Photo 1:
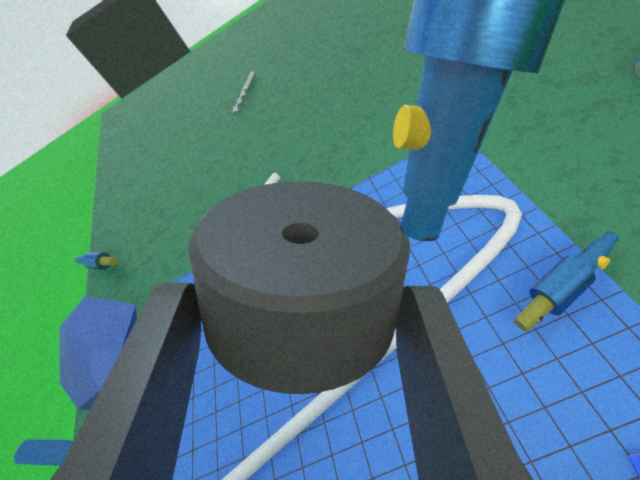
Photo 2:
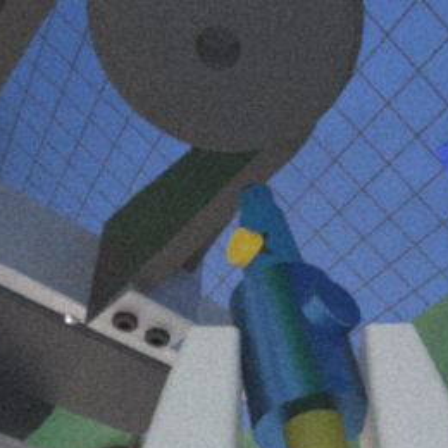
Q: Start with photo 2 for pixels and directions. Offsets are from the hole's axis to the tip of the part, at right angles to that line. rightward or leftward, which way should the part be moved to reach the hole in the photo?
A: leftward
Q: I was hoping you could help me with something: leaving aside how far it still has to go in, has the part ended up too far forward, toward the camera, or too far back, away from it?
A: back
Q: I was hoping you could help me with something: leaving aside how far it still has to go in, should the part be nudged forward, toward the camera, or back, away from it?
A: forward
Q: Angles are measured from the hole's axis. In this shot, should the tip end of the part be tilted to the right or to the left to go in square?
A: It should be tilted to the right.
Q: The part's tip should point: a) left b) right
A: b
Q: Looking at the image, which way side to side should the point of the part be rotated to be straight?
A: Right
